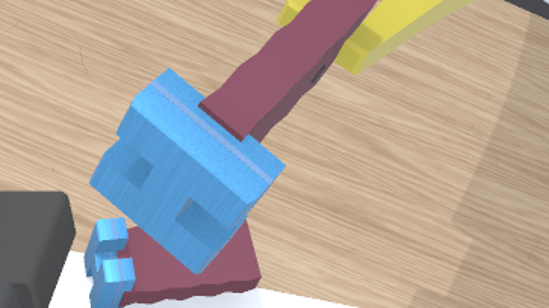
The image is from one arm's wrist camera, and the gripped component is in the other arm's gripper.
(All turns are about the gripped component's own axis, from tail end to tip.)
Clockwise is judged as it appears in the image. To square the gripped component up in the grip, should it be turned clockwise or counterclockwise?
counterclockwise
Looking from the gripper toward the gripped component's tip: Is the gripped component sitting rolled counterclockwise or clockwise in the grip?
counterclockwise
